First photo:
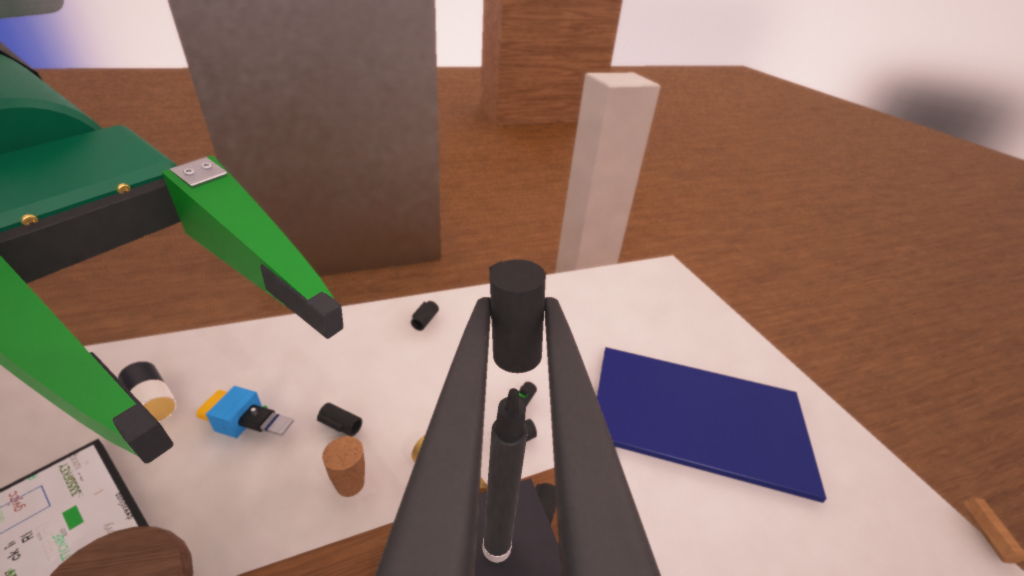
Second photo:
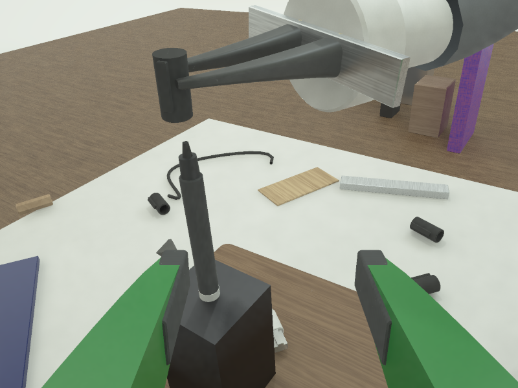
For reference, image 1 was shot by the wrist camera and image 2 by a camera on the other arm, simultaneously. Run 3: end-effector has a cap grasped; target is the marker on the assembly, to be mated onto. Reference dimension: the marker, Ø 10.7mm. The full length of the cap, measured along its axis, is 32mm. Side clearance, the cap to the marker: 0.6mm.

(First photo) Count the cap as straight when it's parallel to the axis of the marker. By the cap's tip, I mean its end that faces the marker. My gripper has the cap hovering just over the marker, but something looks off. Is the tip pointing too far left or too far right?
Too far right.
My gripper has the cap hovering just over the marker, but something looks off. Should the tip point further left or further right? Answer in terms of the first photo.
Further left.
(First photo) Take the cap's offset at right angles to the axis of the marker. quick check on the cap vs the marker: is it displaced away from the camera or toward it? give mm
away from the camera, 2 mm
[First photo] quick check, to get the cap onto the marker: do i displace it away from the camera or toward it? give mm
toward the camera, 2 mm
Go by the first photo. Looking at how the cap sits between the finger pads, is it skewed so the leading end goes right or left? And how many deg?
left, 0.2°
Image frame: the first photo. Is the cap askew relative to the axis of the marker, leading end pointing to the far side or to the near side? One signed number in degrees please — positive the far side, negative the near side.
0.9
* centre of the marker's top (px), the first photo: [513, 391]
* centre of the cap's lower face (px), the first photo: [517, 355]
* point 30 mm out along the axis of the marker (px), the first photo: [521, 324]
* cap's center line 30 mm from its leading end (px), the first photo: [517, 279]
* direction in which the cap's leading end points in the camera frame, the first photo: [0.00, 0.80, 0.61]
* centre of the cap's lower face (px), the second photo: [177, 116]
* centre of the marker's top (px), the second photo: [185, 142]
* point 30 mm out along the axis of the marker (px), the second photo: [176, 86]
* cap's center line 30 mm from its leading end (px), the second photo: [169, 56]
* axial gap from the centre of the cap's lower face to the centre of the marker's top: 15 mm
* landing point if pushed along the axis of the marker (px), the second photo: [181, 143]
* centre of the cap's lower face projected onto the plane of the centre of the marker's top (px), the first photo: [514, 387]
